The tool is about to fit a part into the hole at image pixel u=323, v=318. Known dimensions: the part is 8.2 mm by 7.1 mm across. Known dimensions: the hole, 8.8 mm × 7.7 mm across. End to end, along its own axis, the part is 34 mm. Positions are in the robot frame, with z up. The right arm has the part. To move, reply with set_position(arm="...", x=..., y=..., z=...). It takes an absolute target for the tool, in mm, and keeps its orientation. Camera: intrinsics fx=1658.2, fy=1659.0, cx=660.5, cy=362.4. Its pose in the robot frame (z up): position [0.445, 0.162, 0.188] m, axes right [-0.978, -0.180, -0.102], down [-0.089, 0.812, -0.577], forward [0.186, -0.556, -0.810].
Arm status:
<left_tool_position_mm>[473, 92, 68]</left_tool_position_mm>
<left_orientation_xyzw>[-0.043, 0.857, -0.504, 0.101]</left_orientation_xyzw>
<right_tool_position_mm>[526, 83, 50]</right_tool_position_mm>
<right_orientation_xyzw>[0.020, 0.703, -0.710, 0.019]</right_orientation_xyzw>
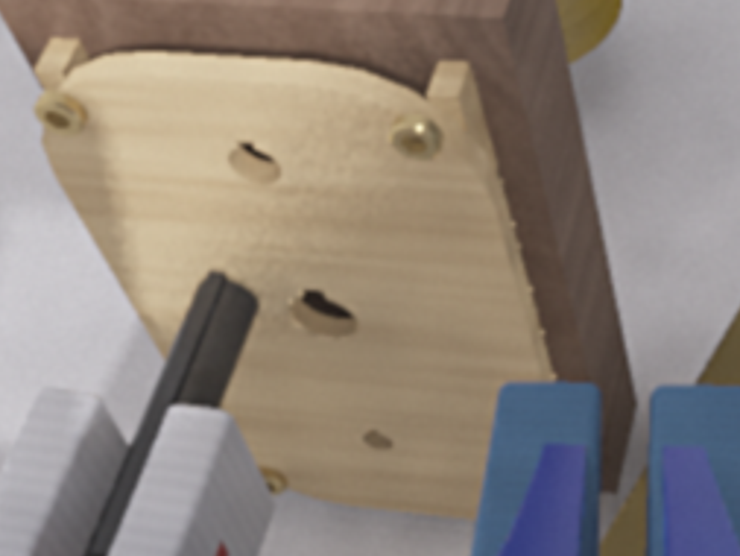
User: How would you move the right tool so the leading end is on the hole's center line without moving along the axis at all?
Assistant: set_position(arm="right", x=516, y=83, z=46)
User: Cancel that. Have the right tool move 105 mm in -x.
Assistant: set_position(arm="right", x=421, y=83, z=50)
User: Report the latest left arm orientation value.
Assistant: [-0.043, 0.857, -0.504, 0.101]
